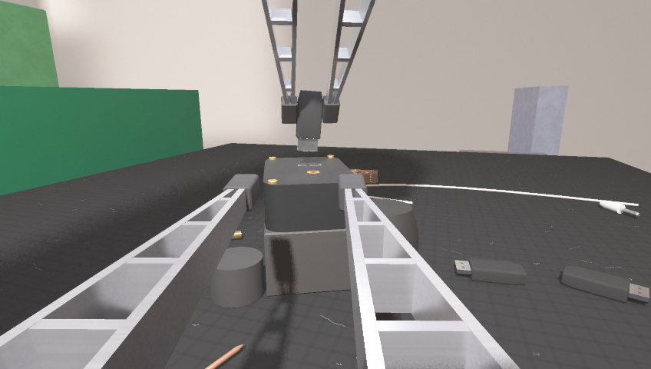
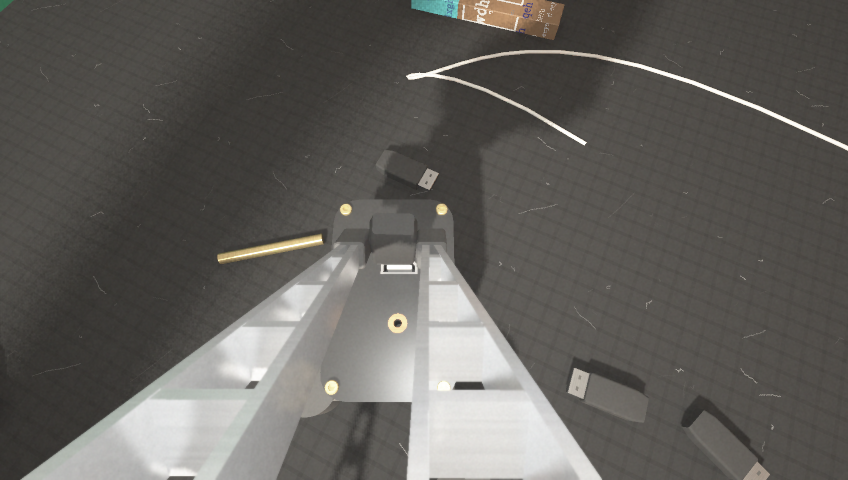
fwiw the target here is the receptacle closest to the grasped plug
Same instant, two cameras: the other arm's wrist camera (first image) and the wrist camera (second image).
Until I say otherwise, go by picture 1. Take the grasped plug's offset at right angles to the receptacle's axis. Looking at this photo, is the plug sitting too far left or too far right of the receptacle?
It's sitting too far left.

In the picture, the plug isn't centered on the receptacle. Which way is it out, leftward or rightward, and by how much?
Leftward, 1.5 mm

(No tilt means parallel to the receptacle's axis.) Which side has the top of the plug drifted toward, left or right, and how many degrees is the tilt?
Right, 4.6°

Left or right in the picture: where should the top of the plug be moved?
Left

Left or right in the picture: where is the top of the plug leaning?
Right
